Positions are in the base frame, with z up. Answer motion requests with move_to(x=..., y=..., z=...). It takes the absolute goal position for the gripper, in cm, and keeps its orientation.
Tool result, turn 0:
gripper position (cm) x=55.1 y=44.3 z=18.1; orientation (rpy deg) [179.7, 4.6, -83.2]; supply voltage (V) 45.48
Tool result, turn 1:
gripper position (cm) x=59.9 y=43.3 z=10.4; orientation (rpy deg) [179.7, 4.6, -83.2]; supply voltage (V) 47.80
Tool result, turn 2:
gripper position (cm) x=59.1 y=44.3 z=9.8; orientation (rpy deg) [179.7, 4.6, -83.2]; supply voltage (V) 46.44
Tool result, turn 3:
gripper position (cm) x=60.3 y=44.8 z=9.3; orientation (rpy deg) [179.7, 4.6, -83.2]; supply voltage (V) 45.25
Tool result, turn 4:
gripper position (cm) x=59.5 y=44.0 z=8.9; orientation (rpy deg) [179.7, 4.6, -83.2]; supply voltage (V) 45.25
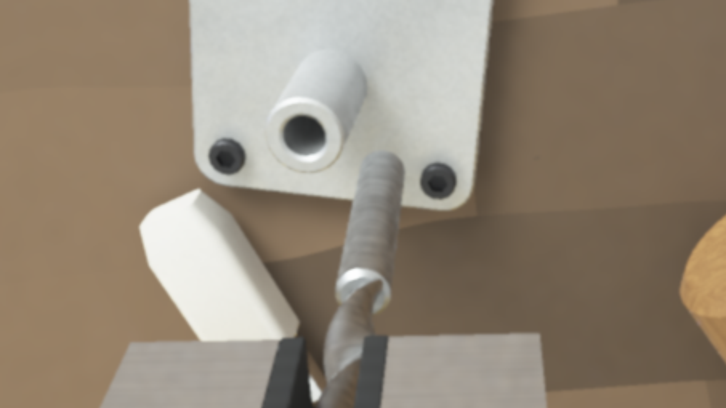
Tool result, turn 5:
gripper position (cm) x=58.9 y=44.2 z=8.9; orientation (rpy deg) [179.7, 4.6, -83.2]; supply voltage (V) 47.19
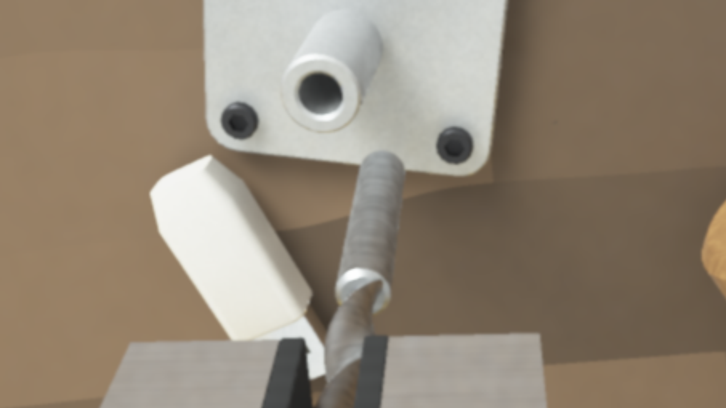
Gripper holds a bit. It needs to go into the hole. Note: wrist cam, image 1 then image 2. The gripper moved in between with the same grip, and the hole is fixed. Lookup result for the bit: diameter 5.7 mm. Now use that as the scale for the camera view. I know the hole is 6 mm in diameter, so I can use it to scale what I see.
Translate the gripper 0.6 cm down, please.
move_to(x=58.9, y=44.2, z=8.3)
